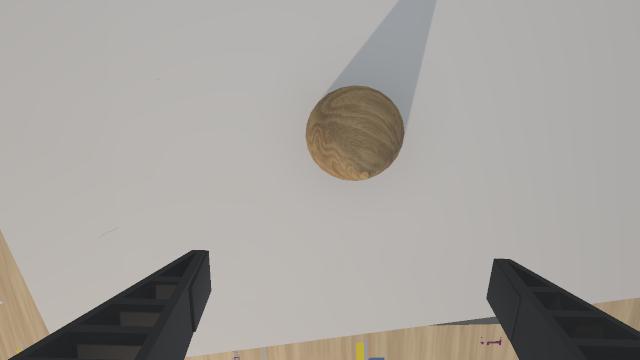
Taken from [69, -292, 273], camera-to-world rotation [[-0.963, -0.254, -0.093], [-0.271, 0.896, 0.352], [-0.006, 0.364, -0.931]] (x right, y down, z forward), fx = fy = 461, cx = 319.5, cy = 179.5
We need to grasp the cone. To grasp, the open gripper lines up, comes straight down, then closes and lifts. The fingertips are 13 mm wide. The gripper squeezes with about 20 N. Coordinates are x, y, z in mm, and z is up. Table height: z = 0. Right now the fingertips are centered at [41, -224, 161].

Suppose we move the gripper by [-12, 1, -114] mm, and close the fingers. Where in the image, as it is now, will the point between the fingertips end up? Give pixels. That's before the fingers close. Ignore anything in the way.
[359, 159]

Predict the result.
It's held firmly, and lifts cleanly.

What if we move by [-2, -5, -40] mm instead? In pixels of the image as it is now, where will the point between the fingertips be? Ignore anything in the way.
[353, 203]

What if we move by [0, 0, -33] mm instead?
[344, 221]

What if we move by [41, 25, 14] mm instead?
[178, 346]

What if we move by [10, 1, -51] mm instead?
[316, 196]
